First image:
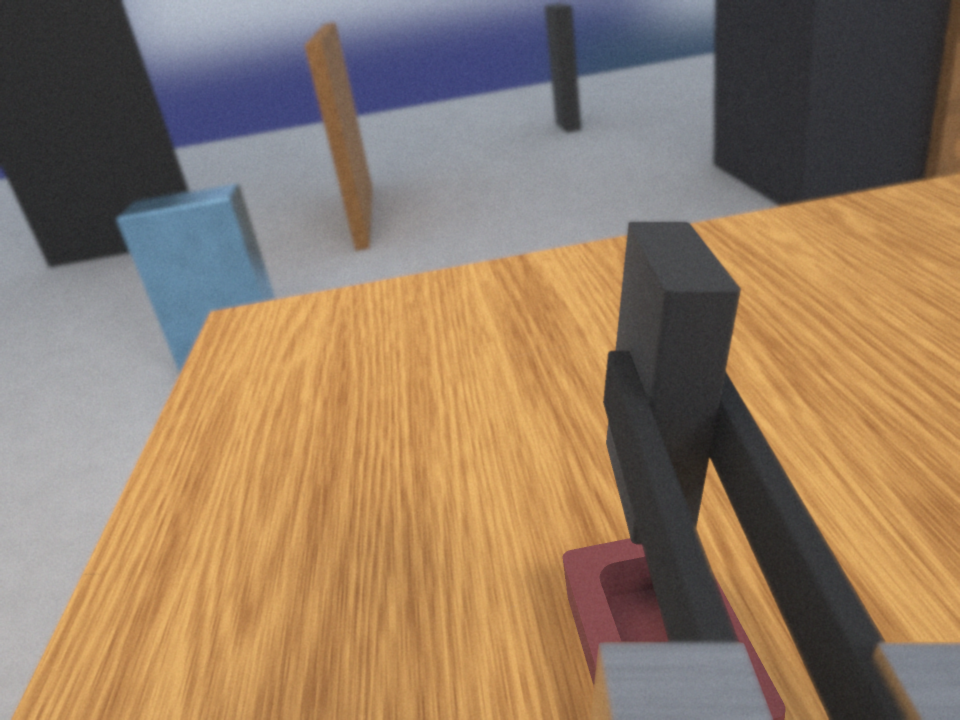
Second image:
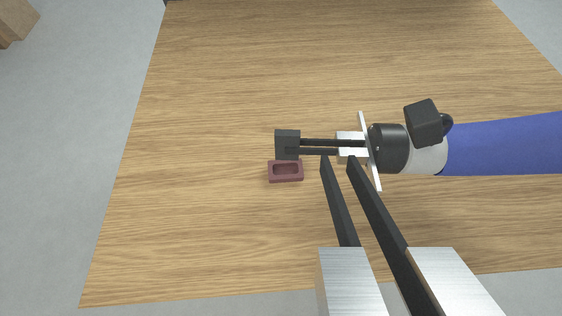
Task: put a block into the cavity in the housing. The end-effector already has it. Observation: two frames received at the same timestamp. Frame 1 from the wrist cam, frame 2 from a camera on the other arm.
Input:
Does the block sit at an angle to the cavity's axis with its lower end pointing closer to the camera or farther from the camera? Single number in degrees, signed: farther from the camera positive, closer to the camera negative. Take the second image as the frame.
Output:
-8
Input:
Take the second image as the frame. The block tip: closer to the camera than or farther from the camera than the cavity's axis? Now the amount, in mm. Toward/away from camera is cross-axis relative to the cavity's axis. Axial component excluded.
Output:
Closer, 2 mm
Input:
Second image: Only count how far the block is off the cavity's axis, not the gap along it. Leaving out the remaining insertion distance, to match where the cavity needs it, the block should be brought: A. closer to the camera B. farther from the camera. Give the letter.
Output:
B
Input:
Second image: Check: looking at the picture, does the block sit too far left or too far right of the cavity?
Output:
Too far right
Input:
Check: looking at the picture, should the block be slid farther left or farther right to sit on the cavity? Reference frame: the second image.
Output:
Farther left
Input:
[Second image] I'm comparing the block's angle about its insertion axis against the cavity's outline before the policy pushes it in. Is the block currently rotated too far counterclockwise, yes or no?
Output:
No.
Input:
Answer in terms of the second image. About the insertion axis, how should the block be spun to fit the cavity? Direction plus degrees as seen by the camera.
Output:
CCW 7°
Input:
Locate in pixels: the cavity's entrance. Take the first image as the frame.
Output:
(659, 622)
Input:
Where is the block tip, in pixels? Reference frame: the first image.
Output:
(645, 487)
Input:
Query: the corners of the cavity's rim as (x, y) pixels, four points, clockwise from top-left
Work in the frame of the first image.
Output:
(594, 566), (670, 551), (738, 690), (645, 709)
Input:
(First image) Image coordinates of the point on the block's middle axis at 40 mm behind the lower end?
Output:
(672, 297)
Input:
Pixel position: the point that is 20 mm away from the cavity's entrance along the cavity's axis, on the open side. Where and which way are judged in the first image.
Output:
(656, 556)
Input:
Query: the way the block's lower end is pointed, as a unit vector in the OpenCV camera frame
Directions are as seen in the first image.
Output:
[0.00, 0.88, 0.48]
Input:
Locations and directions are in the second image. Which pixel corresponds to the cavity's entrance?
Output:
(285, 168)
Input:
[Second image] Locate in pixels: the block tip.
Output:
(286, 157)
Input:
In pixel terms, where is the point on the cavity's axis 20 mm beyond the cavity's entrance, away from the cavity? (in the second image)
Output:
(285, 162)
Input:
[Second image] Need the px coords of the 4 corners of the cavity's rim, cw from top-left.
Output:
(272, 164), (297, 162), (299, 173), (273, 175)
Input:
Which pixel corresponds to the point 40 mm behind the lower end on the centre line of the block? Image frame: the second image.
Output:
(287, 137)
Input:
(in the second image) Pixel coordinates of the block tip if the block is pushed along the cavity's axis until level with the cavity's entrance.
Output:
(286, 169)
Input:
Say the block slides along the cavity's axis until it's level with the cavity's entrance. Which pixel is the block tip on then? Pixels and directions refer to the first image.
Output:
(652, 628)
